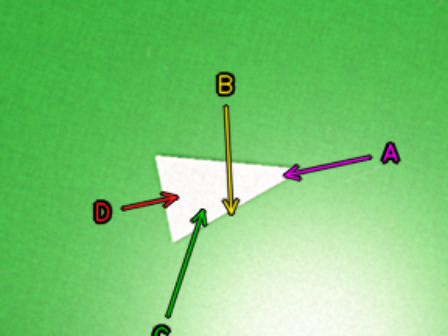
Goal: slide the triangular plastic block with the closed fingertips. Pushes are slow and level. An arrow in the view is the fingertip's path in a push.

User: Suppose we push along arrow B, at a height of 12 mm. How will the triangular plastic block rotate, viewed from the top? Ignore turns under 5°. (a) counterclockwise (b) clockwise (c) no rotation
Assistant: b
